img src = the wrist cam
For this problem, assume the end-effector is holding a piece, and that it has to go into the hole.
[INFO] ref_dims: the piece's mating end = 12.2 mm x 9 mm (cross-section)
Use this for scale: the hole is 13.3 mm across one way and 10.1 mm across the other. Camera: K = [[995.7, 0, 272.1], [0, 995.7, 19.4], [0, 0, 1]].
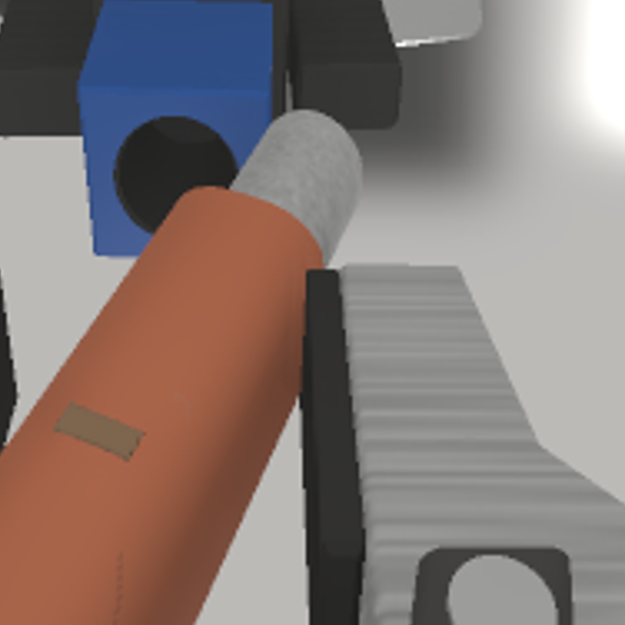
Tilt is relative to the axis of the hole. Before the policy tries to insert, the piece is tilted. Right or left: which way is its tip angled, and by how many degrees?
Right, 22 degrees
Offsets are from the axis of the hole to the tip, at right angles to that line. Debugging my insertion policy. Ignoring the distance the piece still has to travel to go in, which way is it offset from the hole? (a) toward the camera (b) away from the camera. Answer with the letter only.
a
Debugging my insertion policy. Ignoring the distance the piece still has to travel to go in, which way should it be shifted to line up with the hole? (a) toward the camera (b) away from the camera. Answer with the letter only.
b
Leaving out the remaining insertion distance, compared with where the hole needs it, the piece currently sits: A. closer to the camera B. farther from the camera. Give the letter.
A
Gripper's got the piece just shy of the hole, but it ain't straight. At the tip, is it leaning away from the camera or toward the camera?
Toward
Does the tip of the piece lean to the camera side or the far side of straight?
It leans to the camera side, by 4°.
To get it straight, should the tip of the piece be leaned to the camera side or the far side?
Lean it 4° to the far side.
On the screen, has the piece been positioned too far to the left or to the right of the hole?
It has been positioned too far to the right.
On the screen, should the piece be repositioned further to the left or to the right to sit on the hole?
It should be repositioned further to the left.
